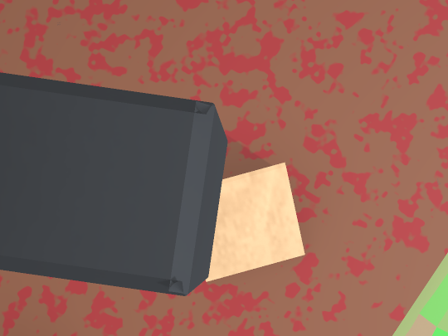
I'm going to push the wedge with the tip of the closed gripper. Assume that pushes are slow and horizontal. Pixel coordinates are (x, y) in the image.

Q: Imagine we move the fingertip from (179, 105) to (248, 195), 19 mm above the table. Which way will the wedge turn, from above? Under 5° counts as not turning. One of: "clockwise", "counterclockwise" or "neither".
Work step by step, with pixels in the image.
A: In the image, it goes mostly down.
The center of mass is at (240, 214).
The push's line passes right of the center of mass.
Pushing down, right of the center of mass, turns it clockwise.
Answer: clockwise
